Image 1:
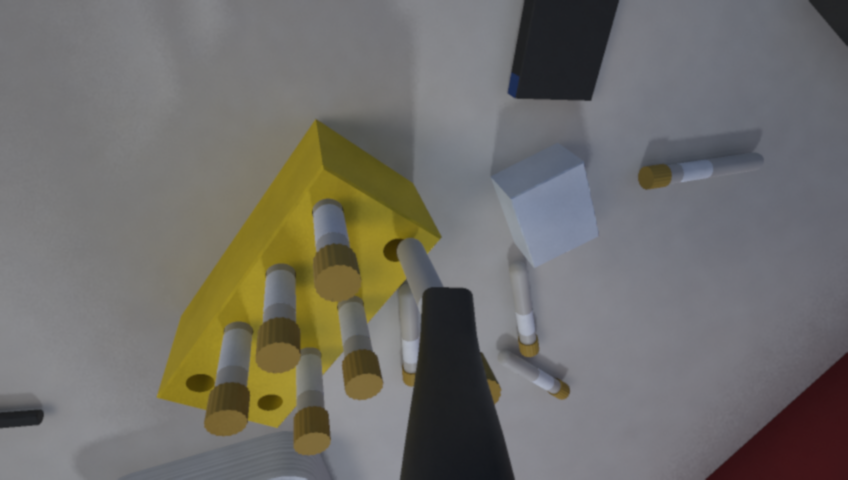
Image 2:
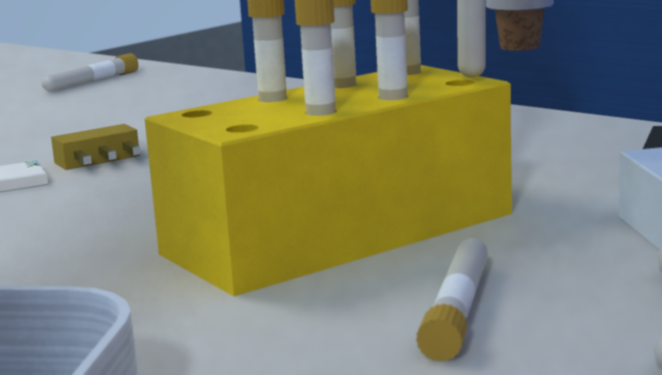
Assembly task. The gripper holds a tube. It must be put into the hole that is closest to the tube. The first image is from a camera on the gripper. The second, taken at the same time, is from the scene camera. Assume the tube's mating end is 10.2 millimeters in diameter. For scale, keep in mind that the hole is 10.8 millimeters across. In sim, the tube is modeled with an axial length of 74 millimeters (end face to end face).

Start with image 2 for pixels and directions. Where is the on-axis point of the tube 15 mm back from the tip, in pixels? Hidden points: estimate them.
(471, 36)

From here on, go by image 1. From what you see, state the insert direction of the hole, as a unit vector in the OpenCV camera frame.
[-0.24, -0.52, 0.82]

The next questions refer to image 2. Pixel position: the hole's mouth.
(460, 82)

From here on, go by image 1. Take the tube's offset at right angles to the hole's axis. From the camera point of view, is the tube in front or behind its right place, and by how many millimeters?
In front, 2 mm

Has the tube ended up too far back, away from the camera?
No

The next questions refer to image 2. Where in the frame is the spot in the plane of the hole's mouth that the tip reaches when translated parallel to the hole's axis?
(471, 81)

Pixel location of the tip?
(471, 77)

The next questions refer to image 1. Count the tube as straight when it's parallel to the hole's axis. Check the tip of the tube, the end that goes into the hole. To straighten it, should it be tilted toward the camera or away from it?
Toward the camera

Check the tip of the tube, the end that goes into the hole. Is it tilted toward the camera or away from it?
Away from it

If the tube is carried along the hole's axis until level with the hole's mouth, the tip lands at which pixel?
(406, 242)

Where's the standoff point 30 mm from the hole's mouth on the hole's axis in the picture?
(414, 299)

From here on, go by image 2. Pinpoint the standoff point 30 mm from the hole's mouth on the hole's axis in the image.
(457, 1)

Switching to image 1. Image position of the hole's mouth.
(397, 250)

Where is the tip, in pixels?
(407, 244)

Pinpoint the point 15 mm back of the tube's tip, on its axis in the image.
(417, 266)
